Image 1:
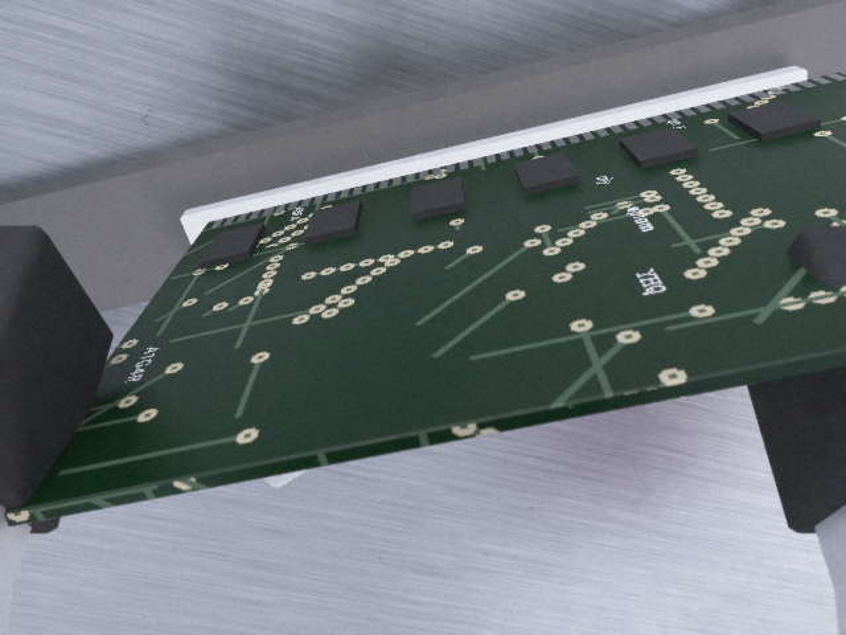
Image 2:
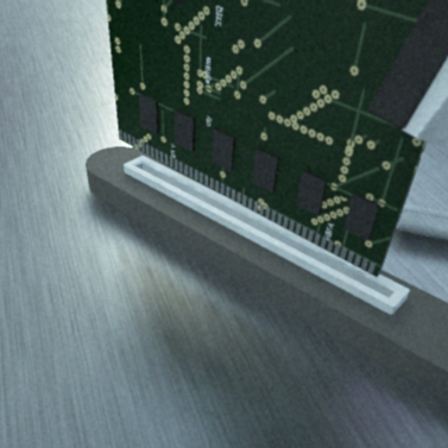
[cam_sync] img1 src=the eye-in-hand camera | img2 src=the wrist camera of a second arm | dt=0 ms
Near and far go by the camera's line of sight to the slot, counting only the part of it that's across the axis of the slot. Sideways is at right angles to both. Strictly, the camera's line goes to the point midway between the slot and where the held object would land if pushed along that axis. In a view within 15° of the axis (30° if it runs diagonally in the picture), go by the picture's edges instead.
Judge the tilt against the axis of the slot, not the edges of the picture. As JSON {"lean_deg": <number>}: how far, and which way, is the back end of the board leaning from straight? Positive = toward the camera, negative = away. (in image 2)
{"lean_deg": 2.9}
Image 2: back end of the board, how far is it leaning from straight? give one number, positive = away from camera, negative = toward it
-2.9°
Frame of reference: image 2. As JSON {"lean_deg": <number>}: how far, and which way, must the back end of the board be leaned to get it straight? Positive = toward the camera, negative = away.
{"lean_deg": -2.9}
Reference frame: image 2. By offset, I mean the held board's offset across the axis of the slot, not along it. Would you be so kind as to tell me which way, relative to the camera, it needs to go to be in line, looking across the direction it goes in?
Away from the camera
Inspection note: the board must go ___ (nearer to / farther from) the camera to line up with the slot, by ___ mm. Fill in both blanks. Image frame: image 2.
Farther from, 2.1 mm
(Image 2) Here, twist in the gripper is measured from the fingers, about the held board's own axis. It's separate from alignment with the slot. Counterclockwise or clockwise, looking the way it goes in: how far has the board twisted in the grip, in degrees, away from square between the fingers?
counterclockwise, 13.7 degrees
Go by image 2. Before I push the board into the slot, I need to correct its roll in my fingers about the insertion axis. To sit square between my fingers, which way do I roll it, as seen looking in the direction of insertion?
Clockwise
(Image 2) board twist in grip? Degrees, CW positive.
-13.7°
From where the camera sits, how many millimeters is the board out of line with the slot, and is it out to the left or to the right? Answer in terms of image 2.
4.9 mm, to the left
